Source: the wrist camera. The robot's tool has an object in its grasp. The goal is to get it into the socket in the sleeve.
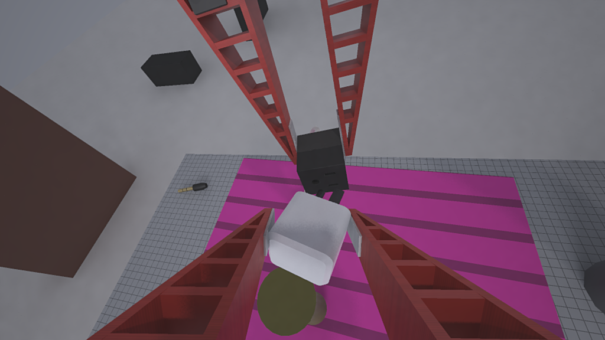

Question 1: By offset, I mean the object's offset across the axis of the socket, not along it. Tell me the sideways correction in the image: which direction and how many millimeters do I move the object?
Left, 3 mm
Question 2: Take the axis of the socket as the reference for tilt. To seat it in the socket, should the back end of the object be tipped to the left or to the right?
right
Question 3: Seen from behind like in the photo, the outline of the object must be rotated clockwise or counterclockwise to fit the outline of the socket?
counterclockwise
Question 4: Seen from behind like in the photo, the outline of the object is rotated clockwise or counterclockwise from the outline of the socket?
clockwise
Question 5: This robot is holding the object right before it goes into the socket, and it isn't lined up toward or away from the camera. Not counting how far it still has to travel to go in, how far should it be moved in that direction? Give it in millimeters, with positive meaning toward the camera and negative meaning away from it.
-2 mm
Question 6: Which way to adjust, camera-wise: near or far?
Far.
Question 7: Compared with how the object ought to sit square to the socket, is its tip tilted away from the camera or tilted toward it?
Away from the camera
